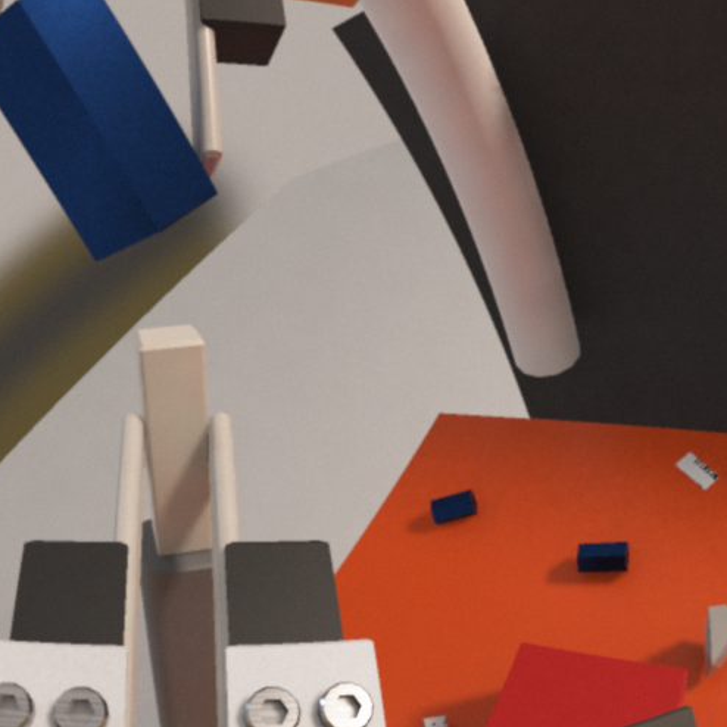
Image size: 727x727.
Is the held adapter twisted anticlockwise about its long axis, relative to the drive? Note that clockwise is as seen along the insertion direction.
No
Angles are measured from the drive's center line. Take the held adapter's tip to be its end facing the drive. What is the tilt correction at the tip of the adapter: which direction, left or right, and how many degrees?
Left, 25.3°
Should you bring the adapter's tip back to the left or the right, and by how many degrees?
The left, 25.3°
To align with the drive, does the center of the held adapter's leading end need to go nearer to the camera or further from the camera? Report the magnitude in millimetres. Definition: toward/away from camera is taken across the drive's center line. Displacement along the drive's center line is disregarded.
6.2 mm nearer
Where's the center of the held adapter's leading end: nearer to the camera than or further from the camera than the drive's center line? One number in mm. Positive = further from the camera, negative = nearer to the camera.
6.2
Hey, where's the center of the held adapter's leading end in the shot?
(154, 223)
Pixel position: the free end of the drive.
(167, 334)
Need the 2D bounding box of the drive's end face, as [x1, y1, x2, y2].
[138, 324, 199, 344]
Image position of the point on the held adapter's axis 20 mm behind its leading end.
(87, 110)
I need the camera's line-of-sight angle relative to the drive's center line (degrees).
73.9
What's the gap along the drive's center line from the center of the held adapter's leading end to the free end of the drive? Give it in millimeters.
16.1 mm
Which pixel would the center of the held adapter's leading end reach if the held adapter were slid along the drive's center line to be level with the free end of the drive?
(161, 323)
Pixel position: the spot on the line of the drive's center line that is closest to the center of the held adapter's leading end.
(160, 226)
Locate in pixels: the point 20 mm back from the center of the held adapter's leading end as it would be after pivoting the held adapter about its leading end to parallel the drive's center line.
(144, 93)
